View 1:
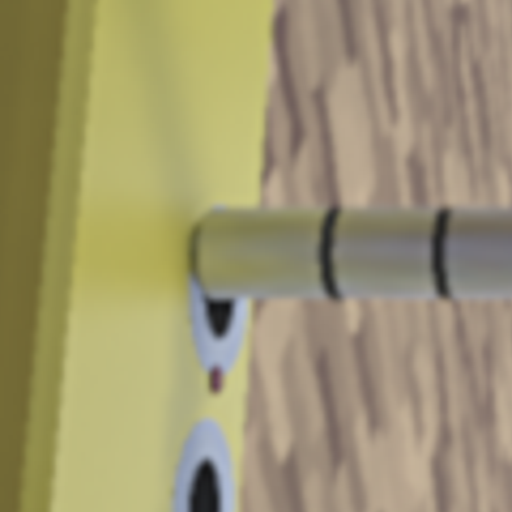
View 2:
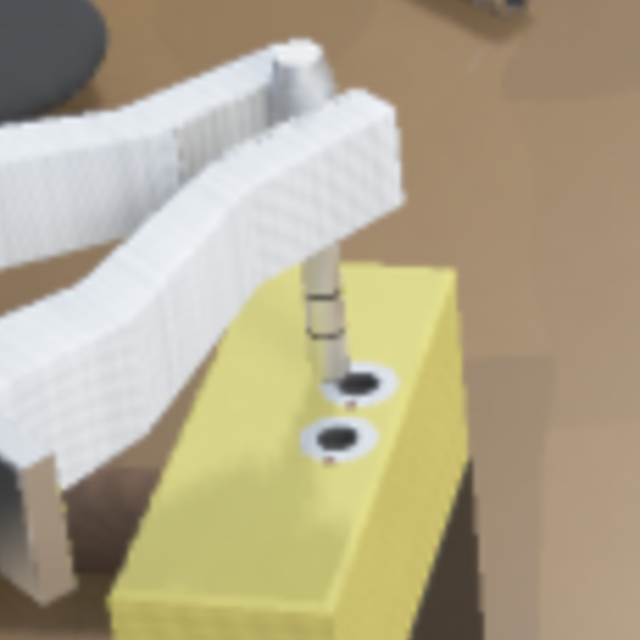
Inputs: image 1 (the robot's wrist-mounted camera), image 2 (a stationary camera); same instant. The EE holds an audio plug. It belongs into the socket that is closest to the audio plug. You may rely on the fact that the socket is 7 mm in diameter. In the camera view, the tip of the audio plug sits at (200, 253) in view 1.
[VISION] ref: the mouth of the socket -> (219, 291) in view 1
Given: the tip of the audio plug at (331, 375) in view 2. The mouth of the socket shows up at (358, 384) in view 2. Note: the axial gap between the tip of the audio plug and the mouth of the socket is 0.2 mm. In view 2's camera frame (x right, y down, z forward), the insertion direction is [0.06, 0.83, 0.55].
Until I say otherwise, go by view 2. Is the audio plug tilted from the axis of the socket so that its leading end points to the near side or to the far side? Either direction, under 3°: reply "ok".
ok
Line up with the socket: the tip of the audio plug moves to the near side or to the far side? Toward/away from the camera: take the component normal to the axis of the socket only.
Near side
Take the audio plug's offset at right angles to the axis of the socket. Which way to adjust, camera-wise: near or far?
Near.
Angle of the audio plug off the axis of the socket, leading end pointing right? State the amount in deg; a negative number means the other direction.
0
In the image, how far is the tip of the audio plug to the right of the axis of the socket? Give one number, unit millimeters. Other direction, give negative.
-4.3
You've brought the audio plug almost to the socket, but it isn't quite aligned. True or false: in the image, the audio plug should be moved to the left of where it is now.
False
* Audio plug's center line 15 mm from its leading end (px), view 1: (419, 253)
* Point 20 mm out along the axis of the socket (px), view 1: (502, 289)
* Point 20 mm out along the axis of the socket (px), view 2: (349, 280)
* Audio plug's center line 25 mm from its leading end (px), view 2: (318, 245)
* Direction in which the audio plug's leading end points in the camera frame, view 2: [0.07, 0.83, 0.56]
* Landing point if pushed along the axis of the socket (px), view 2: (331, 376)
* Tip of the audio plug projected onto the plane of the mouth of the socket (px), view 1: (197, 253)
